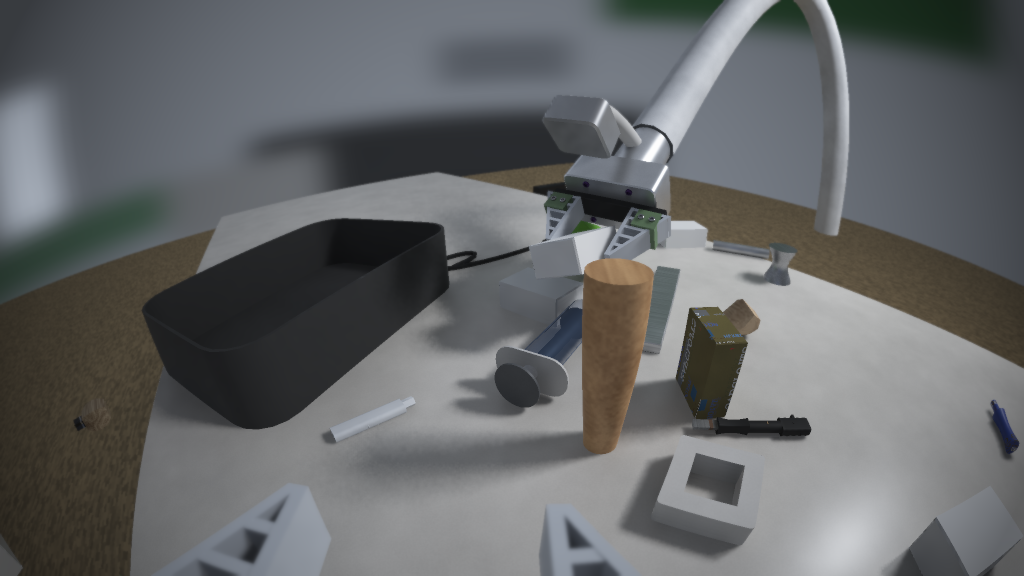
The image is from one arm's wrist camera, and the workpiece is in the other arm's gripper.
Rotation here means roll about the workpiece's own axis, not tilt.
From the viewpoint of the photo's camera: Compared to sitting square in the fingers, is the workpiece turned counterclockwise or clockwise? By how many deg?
Counterclockwise, 23°
